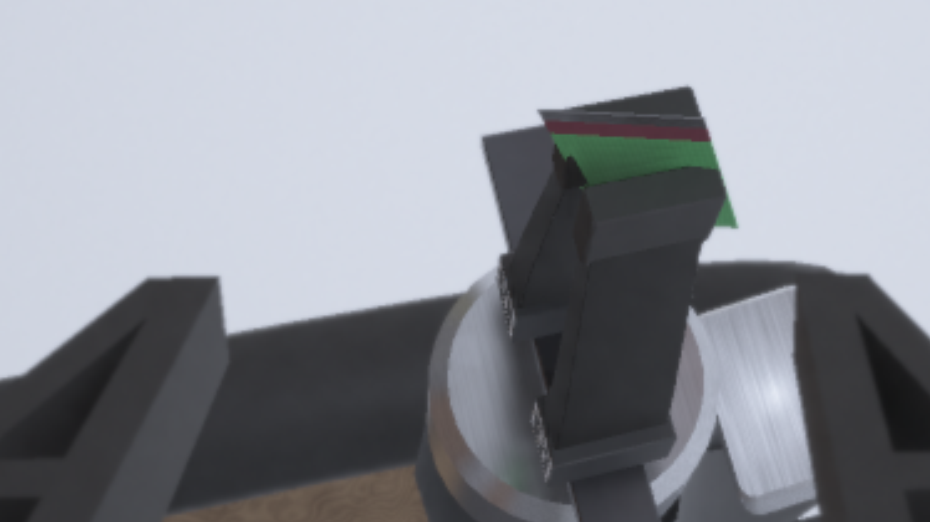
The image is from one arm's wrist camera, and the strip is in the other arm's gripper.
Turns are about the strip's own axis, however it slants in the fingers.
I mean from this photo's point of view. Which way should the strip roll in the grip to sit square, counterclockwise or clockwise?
Counterclockwise
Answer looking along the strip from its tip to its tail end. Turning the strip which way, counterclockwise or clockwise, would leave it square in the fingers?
Counterclockwise
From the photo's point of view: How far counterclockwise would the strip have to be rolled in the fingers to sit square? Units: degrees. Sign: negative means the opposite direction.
23
